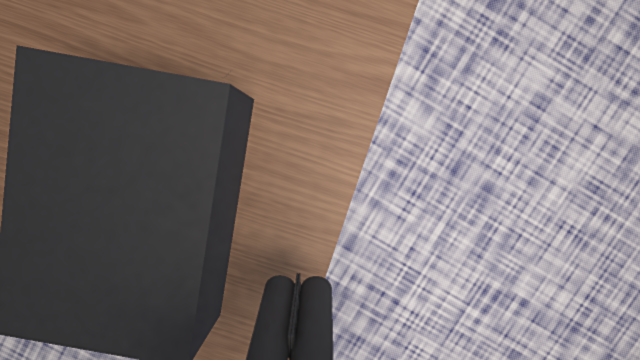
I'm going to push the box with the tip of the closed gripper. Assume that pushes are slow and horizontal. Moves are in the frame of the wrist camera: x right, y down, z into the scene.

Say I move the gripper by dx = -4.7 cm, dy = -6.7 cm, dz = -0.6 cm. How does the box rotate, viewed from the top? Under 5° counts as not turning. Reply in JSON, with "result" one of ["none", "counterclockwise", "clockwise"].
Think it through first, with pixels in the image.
The push goes from (298, 287) to (180, 123).
In the image, it goes mostly up.
The center of mass is at (136, 204). Projected to the push's height, it's at (124, 207).
The push's line passes right of the center of mass.
Pushing up, right of the center of mass, turns it counterclockwise.
Answer: {"result": "counterclockwise"}

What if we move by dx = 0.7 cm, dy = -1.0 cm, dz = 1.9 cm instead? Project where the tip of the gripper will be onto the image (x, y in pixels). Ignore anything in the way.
(316, 254)

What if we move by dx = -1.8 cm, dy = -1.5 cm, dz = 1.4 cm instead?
(260, 246)

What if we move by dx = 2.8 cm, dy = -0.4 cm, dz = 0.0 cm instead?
(365, 278)
